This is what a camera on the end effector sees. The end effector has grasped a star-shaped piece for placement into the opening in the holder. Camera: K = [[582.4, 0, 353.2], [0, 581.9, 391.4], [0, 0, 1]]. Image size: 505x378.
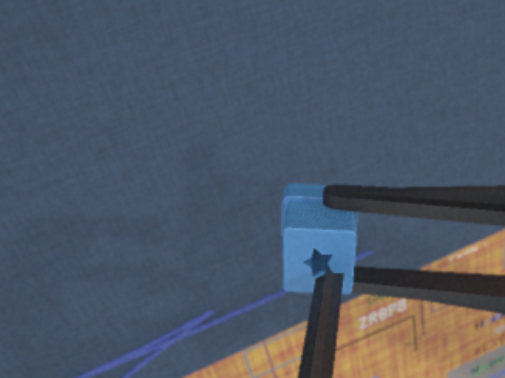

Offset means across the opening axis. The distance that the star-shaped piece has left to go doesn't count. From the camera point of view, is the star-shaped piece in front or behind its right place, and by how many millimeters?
Behind, 5.4 mm
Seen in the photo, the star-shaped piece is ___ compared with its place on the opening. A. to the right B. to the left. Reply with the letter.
A
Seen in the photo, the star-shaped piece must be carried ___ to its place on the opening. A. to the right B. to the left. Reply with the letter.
B
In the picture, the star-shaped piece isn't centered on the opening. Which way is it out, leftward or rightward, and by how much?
Rightward, 3.7 mm
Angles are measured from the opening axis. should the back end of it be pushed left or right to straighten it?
right
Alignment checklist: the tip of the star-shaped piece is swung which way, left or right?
right
